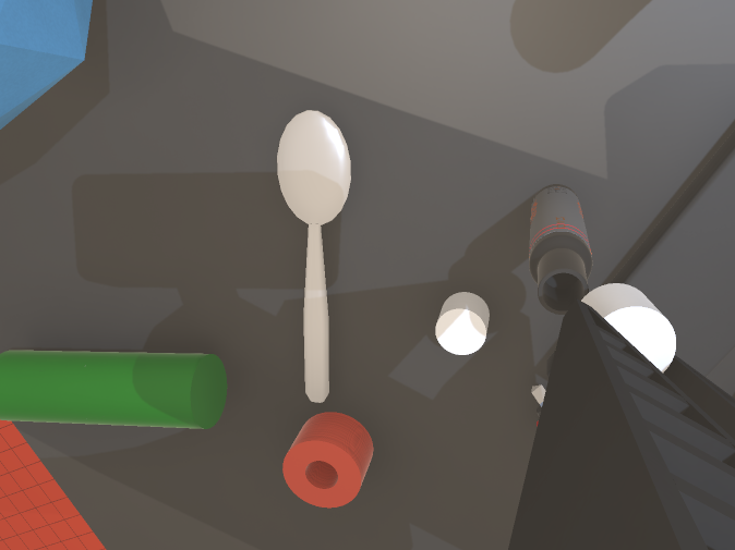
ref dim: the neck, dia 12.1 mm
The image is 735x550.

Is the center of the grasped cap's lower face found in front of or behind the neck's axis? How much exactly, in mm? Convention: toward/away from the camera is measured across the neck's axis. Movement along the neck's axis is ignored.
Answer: 8.0 mm behind

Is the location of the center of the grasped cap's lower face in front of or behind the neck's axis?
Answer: Behind

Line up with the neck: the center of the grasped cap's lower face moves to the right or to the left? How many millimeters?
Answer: 10.2 mm left

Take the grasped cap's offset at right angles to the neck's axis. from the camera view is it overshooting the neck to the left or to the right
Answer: to the right

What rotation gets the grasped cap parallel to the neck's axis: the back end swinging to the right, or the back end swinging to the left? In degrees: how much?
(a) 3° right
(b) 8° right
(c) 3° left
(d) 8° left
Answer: d

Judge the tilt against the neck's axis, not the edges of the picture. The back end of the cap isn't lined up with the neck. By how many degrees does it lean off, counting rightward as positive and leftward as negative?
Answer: +8°

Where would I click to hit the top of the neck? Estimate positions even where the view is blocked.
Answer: (562, 292)

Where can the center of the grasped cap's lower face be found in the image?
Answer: (612, 320)

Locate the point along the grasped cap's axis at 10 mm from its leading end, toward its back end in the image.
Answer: (623, 336)

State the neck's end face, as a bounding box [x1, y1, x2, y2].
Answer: [537, 268, 588, 315]

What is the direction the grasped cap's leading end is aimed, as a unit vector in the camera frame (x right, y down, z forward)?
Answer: [0.04, -0.32, 0.95]

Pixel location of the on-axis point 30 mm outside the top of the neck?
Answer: (567, 347)

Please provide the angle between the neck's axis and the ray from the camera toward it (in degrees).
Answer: 22

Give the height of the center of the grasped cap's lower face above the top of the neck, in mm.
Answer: 2.7

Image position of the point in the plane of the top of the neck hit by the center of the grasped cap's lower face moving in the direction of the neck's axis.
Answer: (611, 315)

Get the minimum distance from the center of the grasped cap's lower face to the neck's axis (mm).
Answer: 13.0
